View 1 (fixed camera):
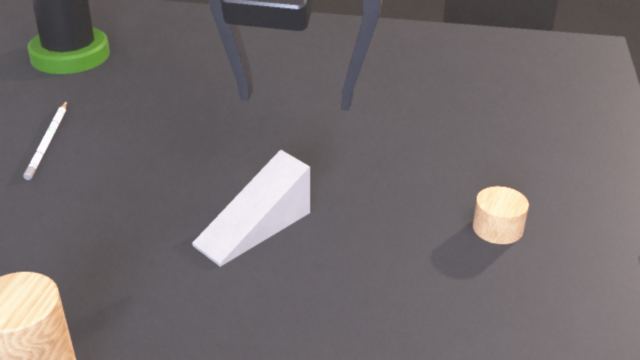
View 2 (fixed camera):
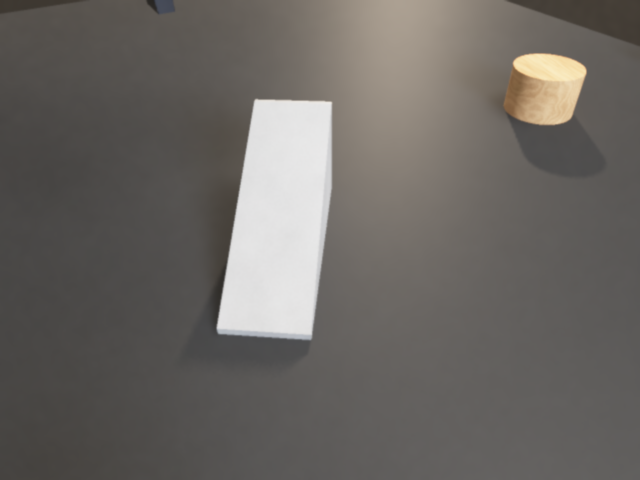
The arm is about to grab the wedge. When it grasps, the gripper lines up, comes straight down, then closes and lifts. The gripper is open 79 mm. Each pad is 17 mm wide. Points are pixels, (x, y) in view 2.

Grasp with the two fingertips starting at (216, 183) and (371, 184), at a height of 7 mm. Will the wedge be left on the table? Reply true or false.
false
